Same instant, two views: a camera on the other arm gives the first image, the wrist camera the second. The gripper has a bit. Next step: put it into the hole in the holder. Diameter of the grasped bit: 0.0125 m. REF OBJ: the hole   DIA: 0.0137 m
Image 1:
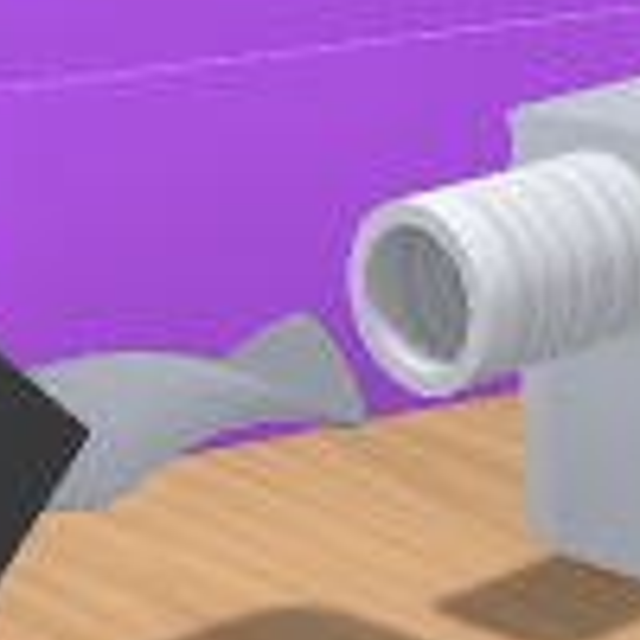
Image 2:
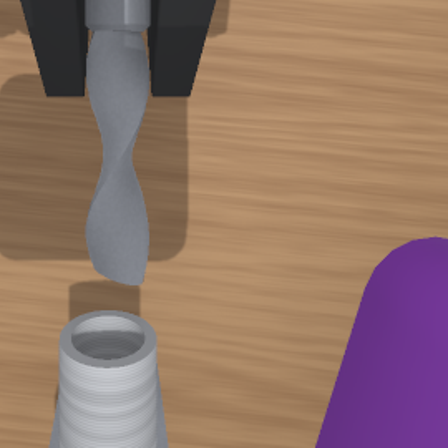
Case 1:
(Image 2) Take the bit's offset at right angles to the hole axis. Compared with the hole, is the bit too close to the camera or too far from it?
Too far
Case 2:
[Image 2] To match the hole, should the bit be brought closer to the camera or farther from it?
Closer
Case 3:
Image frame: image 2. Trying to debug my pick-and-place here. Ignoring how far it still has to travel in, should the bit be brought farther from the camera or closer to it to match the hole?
Closer
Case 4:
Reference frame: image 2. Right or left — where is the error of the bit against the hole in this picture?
Right
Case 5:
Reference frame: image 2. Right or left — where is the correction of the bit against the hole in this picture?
Left
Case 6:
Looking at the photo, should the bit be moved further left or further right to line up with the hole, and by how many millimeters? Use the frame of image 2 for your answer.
Further left, 1.7 mm
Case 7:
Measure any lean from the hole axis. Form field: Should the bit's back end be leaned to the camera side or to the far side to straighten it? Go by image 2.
The back end should be leaned 2° to the far side.
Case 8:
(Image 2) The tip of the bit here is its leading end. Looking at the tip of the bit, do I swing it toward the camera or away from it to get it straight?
Toward
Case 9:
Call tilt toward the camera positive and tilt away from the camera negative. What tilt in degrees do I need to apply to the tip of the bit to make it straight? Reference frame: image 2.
+2°
